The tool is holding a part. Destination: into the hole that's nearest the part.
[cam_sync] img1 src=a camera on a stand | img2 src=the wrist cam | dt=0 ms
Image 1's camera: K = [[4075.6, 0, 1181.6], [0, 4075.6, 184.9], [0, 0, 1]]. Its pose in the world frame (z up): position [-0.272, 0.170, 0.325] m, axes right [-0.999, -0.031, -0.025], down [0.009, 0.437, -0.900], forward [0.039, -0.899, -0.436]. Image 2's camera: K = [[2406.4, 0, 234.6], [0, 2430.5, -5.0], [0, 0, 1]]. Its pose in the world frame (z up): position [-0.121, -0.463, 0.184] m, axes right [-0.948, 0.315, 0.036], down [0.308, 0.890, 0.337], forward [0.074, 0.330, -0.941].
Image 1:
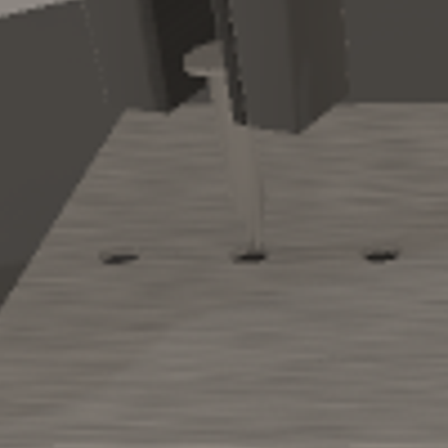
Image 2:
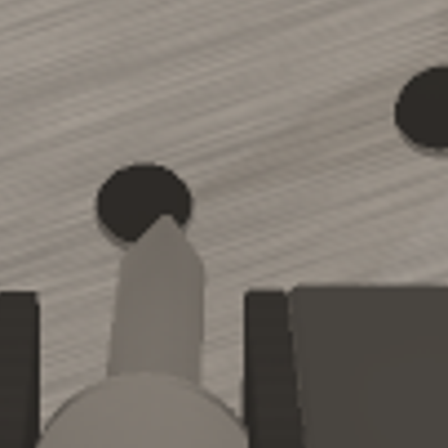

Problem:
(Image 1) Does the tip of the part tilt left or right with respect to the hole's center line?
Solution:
Right

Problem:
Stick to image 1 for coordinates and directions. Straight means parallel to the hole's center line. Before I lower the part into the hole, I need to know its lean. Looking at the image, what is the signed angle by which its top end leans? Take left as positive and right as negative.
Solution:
2°

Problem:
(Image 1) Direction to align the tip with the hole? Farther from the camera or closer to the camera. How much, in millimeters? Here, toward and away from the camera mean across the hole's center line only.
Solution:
1 mm farther

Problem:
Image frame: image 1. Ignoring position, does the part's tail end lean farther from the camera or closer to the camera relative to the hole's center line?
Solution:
Farther

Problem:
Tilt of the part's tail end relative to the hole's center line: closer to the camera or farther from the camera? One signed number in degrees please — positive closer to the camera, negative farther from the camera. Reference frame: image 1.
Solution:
-2

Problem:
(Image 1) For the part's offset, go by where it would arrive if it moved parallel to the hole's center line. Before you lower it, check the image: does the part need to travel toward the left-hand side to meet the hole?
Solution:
Yes

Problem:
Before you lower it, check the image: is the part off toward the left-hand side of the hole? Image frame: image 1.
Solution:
No

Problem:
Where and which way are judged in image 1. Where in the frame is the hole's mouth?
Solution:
(250, 253)

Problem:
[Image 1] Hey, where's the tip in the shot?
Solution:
(256, 247)

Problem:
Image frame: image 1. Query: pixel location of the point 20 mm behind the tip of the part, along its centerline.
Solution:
(236, 131)

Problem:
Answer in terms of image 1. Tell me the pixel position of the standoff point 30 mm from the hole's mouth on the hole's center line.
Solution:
(226, 80)

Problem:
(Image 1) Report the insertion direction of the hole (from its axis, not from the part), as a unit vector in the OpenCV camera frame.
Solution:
[0.03, 0.90, 0.44]

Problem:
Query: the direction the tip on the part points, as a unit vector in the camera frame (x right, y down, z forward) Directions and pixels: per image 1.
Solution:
[0.06, 0.91, 0.42]

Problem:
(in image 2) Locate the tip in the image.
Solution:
(165, 219)

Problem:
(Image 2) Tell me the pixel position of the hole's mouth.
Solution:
(144, 209)

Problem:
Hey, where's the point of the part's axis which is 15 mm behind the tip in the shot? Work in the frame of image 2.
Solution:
(157, 326)

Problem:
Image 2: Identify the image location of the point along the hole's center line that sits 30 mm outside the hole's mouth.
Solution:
(144, 442)

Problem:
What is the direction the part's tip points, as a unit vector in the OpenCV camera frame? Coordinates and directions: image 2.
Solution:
[0.01, -0.33, 0.94]

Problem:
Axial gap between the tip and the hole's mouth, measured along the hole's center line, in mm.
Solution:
1 mm

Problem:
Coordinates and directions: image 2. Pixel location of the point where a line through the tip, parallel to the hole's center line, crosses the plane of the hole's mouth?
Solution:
(165, 210)

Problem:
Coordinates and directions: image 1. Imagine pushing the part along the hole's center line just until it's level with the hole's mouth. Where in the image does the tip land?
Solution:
(257, 255)
